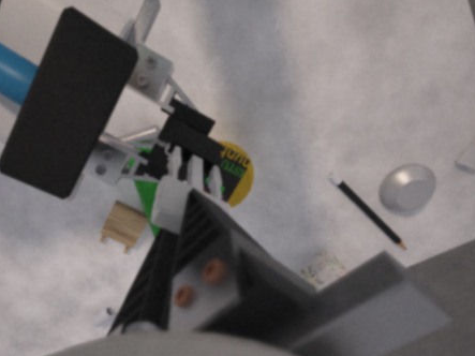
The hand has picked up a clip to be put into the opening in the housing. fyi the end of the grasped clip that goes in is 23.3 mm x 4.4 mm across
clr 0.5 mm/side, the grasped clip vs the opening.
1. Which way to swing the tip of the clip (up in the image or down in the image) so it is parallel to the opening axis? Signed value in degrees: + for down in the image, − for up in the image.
20
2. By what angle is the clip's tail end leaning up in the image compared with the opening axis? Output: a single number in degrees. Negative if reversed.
-20
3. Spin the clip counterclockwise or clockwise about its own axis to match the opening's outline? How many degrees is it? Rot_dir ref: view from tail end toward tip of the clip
0°
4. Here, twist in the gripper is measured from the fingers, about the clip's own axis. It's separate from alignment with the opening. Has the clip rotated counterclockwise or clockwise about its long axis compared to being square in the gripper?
counterclockwise
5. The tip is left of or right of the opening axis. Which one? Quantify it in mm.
right, 0.5 mm
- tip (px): (195, 160)
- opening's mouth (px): (194, 159)
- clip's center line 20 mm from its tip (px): (194, 184)
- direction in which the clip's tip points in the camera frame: [0.05, -0.59, 0.81]
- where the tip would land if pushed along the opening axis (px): (195, 159)
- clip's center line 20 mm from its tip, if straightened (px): (195, 166)
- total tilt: 20°
